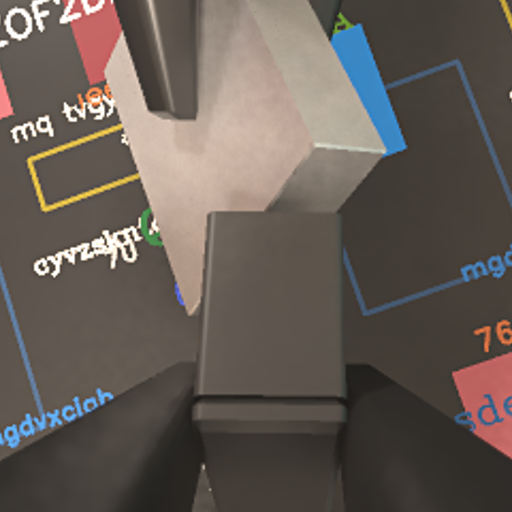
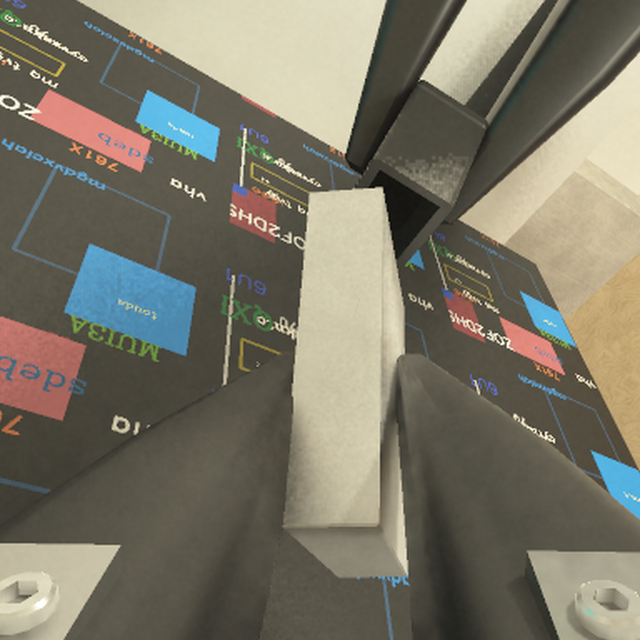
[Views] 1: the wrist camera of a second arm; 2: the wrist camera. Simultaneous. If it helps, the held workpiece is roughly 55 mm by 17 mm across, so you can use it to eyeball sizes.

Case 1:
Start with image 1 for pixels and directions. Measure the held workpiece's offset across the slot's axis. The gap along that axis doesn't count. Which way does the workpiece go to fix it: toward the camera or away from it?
Away from the camera, 6.6 mm.
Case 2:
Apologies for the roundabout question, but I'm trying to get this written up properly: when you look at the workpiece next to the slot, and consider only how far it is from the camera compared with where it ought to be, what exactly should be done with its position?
Move it farther from the camera
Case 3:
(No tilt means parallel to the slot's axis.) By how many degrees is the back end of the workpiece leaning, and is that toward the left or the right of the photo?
21.1°, toward the left.
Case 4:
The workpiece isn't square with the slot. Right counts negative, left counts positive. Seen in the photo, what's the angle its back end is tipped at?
21.1°
